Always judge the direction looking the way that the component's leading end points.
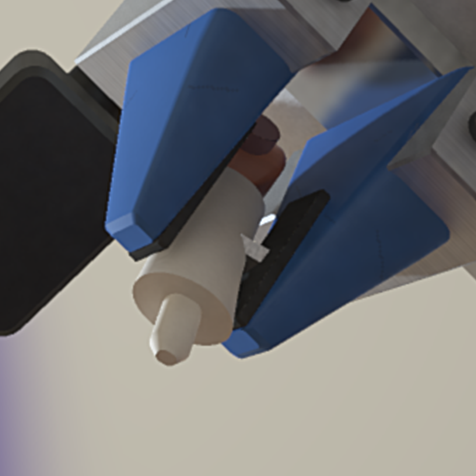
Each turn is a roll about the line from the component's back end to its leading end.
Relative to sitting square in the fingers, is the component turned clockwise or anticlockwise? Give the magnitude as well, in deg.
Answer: clockwise, 17°
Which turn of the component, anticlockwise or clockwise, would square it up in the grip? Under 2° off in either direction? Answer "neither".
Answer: anticlockwise
